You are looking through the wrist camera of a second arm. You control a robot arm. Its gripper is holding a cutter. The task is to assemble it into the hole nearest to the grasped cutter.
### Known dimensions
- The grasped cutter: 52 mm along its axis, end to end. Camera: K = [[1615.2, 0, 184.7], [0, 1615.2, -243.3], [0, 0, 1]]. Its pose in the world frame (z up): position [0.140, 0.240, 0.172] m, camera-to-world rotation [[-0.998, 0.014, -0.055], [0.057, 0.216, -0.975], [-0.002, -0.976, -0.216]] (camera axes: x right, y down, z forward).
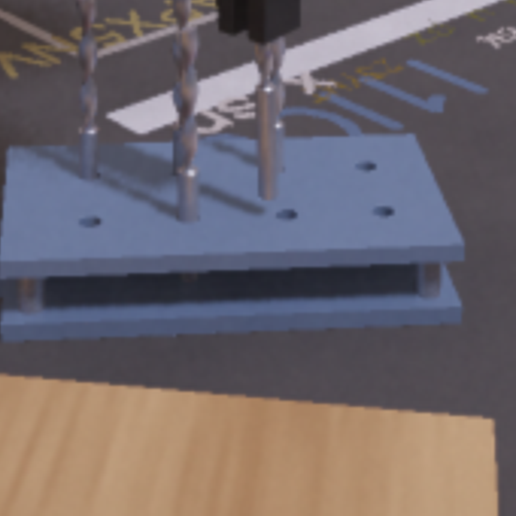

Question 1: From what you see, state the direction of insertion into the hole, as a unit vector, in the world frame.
[0.00, 0.00, -1.00]
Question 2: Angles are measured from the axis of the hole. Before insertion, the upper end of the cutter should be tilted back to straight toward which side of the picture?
Right
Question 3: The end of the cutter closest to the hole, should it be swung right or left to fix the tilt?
It should be swung left.
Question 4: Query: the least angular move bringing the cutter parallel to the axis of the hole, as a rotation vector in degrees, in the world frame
[0, -2, 0]
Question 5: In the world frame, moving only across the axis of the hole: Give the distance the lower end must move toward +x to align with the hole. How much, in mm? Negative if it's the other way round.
-3.5
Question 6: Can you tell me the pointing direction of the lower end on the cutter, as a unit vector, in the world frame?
[-0.04, 0.00, -1.00]
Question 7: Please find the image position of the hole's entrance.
(285, 214)
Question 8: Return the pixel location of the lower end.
(268, 196)
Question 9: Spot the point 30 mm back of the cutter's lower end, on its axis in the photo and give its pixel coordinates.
(263, 53)
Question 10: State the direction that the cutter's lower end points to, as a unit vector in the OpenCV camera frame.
[0.04, 0.98, 0.22]
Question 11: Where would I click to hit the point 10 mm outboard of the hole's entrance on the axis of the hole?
(286, 167)
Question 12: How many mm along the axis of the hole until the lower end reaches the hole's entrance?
4.0 mm
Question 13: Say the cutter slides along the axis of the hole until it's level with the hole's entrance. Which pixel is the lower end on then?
(268, 215)
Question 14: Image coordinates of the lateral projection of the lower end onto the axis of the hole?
(286, 195)
